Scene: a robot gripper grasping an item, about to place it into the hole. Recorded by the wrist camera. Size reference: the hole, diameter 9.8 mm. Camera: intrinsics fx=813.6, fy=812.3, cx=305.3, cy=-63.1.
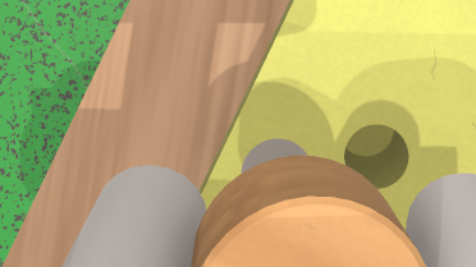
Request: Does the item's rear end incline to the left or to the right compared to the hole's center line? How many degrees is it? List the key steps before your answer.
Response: Leading end at [276, 172]
20 mm back along its center line: [289, 226]
If it were straight, that would be at [271, 224]
The difference has a component of 18.2 px to the right
At about 9.4 px/mm, that's 18.2 / 9.4 = 1.9 mm
Its rear end leans asin(1.9 / 20) = 5° that way, so its leading end points to the left
Answer: right, 5°
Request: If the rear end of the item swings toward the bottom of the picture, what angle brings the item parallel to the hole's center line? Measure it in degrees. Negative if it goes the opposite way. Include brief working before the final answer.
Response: Leading end at [276, 172]
20 mm back along its center line: [289, 226]
If it were straight, that would be at [271, 224]
The difference has a component of 2.2 px toward the bottom of the picture
At about 9.41 px/mm, that's 2.2 / 9.41 = 0.2 mm
Its rear end leans asin(0.2 / 20) = 1° that way, so its leading end points toward the top of the picture
Answer: -1
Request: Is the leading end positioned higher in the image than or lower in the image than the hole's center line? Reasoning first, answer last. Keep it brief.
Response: Leading end at [276, 172], hole at [376, 156]
Gap along the axis ≈ 17.5 mm
Pushed straight in, it lands at [279, 139]
Its miss has a component of 16.9 px toward the top of the picture
Scale that way ≈ 6.56 px/mm
Offset = 16.9 / 6.56 = 2.6 mm
Answer: higher
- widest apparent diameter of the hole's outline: 64 px
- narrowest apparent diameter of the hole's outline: 64 px
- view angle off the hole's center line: 16°
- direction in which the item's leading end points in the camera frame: [-0.11, 0.00, 0.99]
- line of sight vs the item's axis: 17°
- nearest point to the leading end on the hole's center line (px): [389, 191]
